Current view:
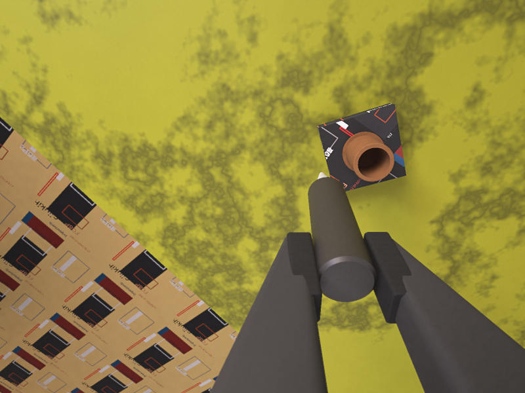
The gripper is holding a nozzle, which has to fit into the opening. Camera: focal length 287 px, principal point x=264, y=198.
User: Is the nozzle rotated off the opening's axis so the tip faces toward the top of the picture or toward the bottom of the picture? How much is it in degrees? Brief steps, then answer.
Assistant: Tip at x=321, y=174
50 mm back along its center line: x=332, y=220
If it were straight, that would be at x=333, y=213
The difference has a component of 7.7 px toward the bottom of the picture
At about 2.35 px/mm, that's 7.7 / 2.35 = 3.3 mm
Its tail end leans asin(3.3 / 50) = 4° that way, so its tip points toward the top of the picture
Final answer: 4 degrees up
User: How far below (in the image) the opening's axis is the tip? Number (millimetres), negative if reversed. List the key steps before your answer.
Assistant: Tip at x=321, y=174, opening at x=373, y=163
Gap along the axis ≈ 11.8 mm
Pushed straight in, it lands at x=319, y=168
Its miss has a component of 6.4 px toward the bottom of the picture
Scale that way ≈ 1.7 px/mm
Offset = 6.4 / 1.7 = 3.8 mm
Final answer: 3.8
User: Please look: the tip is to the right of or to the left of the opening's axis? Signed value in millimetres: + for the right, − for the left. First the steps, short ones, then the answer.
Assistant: Tip at x=321, y=174, opening at x=373, y=163
Gap along the axis ≈ 11.8 mm
Pushed straight in, it lands at x=319, y=168
Its miss has a component of 53.5 px to the left
Scale that way ≈ 1.78 px/mm
Offset = 53.5 / 1.78 = 30.1 mm
Final answer: -30.1
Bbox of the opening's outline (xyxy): [357, 147, 390, 177]
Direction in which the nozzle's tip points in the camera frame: [0.10, -0.44, 0.89]
